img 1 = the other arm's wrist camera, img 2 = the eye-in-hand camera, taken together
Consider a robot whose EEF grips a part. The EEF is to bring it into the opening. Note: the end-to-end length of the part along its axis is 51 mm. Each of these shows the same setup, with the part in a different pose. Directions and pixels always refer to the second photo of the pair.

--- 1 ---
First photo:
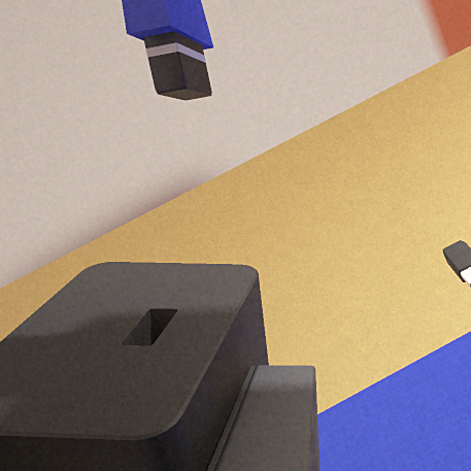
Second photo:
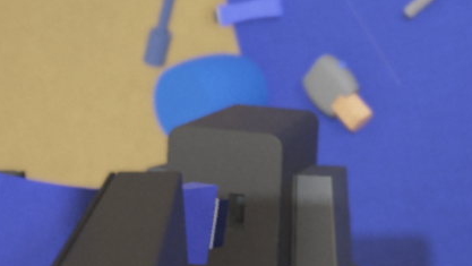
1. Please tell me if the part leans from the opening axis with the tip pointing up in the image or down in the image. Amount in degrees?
16 degrees down

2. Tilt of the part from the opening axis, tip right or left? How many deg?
9 degrees right

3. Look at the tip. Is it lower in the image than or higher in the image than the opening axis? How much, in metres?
0.0070 m higher

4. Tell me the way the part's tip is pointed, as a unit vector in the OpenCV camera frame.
[0.34, 0.20, 0.92]

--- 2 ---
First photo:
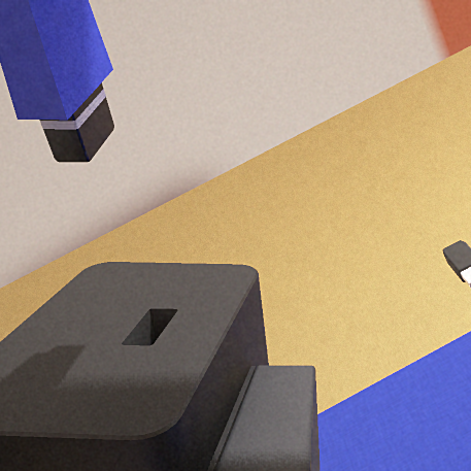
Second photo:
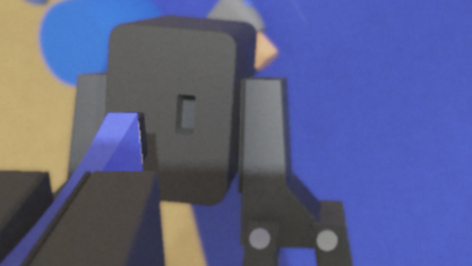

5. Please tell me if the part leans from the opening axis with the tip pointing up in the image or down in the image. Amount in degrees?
13 degrees up

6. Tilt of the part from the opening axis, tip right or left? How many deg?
1 degree left

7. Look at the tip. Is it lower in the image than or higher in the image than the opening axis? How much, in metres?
0.0015 m higher

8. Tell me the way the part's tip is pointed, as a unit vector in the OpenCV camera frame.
[-0.02, -0.34, 0.94]

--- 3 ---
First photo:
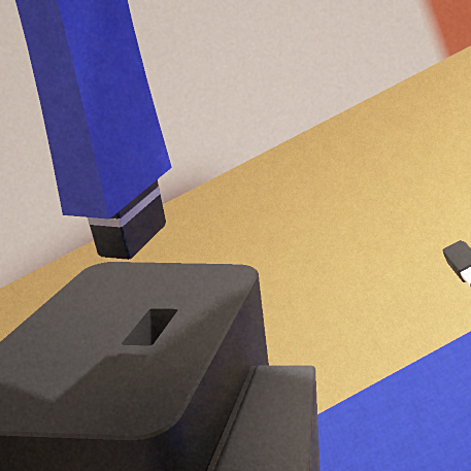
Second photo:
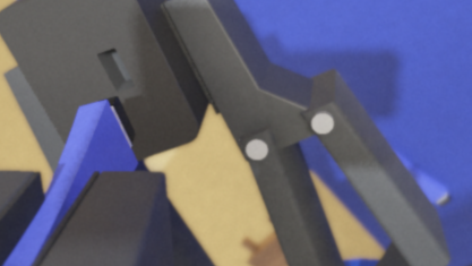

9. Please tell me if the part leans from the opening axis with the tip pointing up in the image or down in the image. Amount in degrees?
4 degrees up

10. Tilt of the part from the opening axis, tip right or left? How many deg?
3 degrees left

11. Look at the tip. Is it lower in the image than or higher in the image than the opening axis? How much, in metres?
0.0031 m lower

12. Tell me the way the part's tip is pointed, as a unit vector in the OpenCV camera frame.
[-0.08, -0.44, 0.89]
